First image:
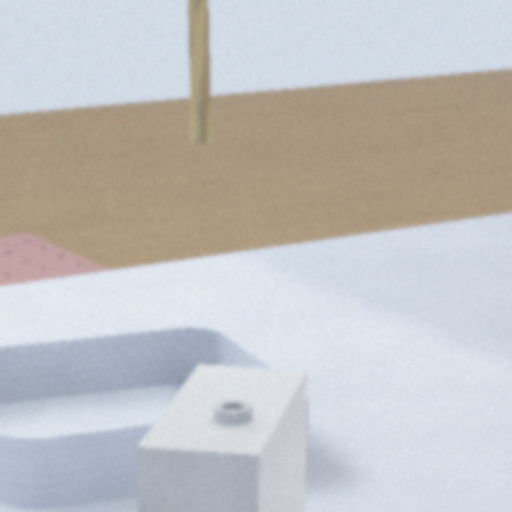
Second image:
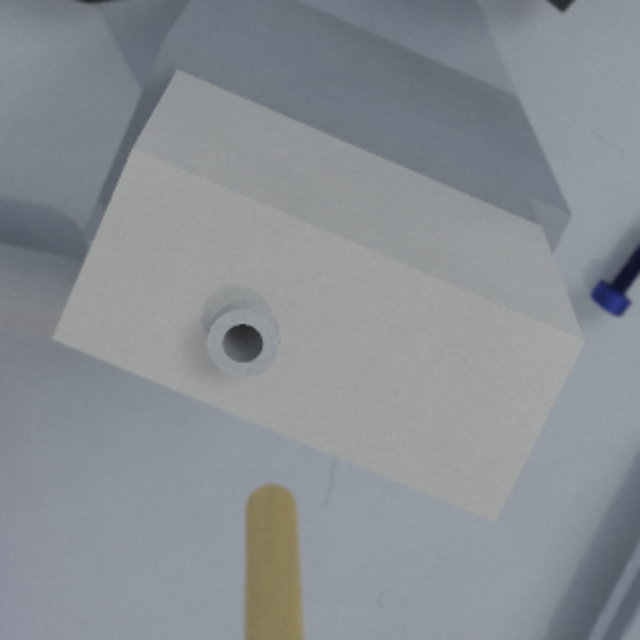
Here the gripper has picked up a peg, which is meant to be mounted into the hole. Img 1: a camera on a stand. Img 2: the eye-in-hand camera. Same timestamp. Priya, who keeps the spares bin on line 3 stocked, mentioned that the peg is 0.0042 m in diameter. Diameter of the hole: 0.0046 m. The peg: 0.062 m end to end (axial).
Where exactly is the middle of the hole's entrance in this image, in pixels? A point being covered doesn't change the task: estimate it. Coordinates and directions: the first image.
(232, 406)
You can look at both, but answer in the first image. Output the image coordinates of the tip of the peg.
(201, 142)
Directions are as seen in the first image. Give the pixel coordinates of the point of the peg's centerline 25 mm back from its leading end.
(198, 16)
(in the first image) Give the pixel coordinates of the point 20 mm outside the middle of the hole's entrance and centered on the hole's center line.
(233, 312)
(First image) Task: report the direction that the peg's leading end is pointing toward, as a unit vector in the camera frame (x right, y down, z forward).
[0.00, 0.97, 0.22]
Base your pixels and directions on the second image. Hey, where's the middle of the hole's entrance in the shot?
(242, 343)
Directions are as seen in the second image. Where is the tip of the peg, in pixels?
(271, 508)
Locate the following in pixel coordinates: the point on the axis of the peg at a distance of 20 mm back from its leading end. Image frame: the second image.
(273, 627)
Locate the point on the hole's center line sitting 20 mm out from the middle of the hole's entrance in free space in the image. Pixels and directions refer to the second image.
(229, 410)
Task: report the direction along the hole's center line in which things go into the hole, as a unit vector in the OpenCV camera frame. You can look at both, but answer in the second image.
[0.00, -0.22, 0.98]
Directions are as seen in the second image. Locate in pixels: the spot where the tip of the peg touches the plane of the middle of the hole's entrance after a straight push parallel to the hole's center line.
(295, 299)
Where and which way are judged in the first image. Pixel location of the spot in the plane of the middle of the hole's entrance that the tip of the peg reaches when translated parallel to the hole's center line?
(202, 399)
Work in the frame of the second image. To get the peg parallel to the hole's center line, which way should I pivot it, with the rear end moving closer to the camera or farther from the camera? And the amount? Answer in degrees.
Farther, 1 degree
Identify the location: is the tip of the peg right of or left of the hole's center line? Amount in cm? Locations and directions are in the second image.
Right, 0.5 cm
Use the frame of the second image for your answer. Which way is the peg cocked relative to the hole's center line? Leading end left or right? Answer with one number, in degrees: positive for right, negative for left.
-3
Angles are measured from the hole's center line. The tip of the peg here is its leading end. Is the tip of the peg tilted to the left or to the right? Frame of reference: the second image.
The tip is tilted to the left.
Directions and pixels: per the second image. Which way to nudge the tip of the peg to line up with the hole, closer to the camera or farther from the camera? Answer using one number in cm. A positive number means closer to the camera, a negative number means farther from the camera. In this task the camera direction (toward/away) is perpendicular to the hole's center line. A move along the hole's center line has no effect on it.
-0.6
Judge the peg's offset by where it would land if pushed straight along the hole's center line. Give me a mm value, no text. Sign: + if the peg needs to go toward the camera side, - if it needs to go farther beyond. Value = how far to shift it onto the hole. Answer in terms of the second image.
-6
